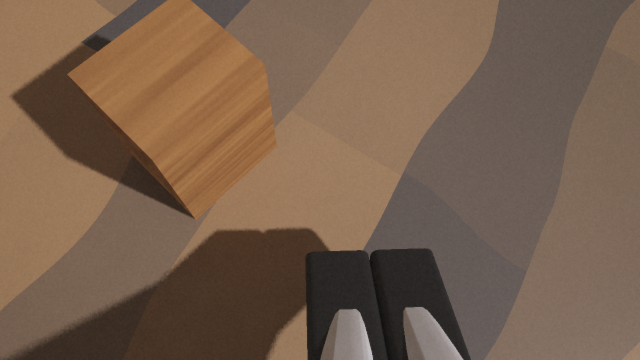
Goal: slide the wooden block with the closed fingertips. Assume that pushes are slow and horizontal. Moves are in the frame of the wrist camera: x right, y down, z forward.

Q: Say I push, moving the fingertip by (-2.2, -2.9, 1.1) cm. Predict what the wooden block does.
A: It slides, and turns counterclockwise by about 15° (seen from above).

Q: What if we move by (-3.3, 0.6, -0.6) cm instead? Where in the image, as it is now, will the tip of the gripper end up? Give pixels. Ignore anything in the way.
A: (153, 316)
